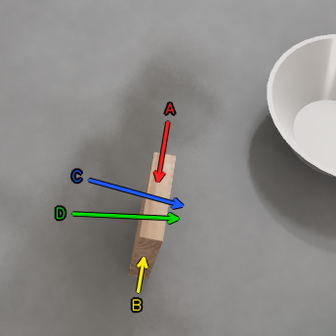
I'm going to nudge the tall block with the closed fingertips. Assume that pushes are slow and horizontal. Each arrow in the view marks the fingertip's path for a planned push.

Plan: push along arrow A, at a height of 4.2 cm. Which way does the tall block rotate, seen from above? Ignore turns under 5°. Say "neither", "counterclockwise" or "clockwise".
neither
